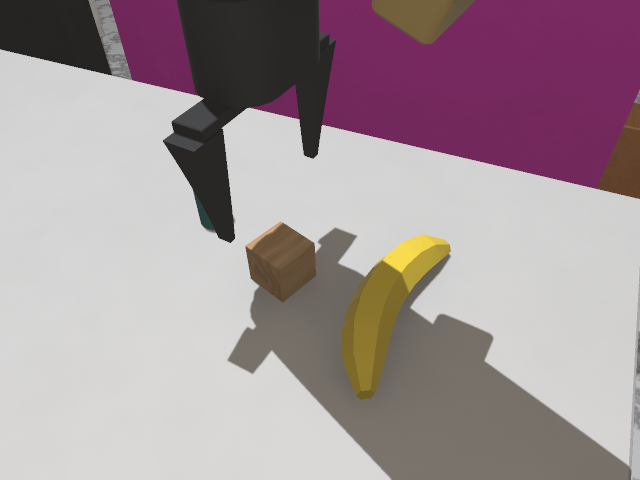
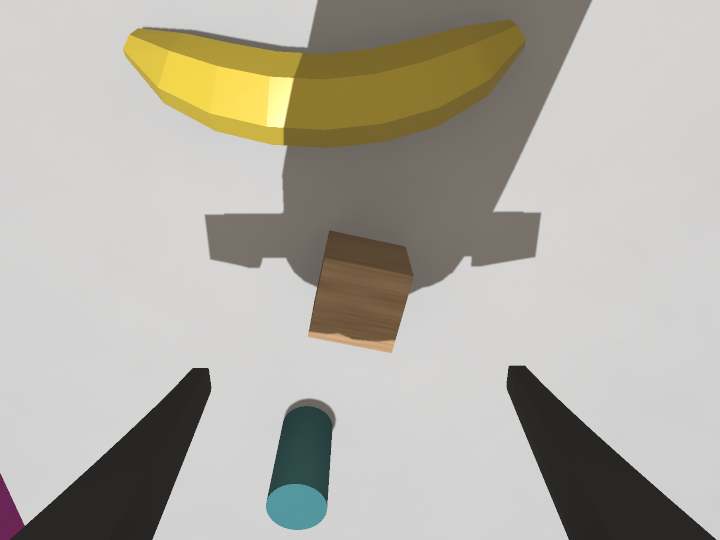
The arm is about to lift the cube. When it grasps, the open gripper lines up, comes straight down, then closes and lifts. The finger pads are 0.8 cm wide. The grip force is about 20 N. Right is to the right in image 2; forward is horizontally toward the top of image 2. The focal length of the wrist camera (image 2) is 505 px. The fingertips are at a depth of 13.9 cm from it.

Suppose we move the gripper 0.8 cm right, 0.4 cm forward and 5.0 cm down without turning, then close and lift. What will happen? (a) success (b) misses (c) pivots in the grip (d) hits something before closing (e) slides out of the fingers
a

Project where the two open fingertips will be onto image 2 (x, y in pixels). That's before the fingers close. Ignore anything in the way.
(268, 289) and (493, 288)
